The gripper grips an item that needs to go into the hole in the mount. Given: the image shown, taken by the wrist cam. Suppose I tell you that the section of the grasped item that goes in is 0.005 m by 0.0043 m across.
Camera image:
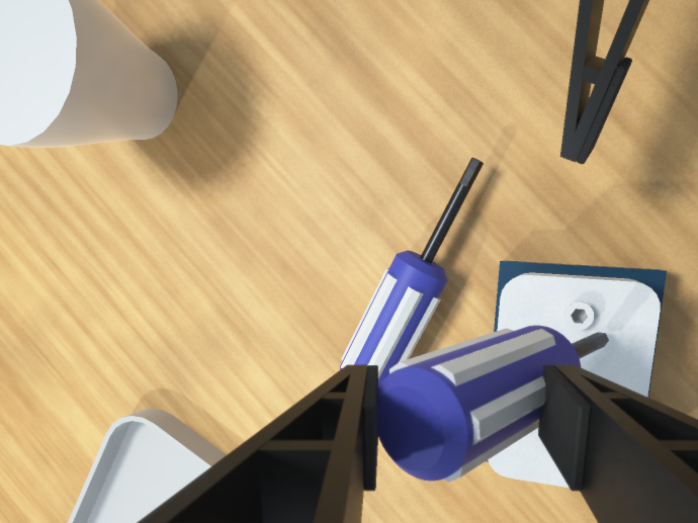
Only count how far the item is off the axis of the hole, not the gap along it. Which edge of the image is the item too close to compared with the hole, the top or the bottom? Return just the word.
bottom
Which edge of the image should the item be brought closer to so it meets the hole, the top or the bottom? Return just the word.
top
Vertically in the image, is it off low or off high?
Low
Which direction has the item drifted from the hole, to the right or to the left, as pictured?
It has drifted to the right.
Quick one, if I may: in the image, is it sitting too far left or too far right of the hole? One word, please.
right
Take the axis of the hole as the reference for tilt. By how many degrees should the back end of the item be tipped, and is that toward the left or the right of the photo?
23°, toward the right.
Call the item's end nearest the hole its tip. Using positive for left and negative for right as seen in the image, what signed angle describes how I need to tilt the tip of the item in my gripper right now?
23°
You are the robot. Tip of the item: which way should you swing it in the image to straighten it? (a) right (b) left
b
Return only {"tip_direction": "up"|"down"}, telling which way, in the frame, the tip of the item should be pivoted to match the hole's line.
{"tip_direction": "down"}
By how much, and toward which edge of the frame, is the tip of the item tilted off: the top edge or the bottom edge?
3° toward the top edge
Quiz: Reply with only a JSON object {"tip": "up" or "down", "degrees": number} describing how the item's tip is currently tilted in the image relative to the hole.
{"tip": "up", "degrees": 3}
